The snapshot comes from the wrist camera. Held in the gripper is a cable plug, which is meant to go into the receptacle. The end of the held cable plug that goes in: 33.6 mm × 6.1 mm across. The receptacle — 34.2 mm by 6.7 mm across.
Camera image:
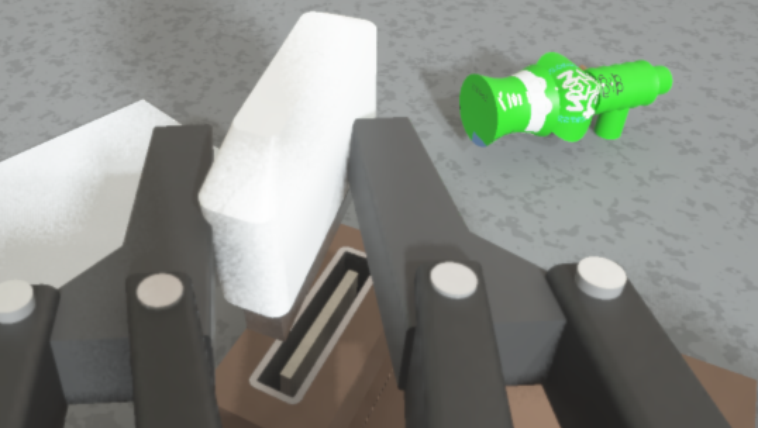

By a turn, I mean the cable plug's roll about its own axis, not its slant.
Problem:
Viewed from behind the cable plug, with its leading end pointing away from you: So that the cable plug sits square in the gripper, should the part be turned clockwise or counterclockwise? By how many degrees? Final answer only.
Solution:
28° counterclockwise

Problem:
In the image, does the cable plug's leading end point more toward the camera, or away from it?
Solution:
Away

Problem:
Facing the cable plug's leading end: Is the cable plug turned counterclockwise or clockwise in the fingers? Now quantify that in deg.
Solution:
28° counterclockwise
